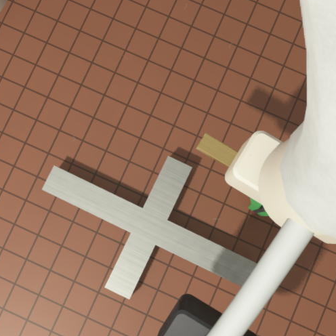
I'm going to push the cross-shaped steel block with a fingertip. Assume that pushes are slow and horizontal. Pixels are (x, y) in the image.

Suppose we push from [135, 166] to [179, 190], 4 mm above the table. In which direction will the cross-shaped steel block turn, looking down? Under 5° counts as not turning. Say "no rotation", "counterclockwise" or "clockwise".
clockwise
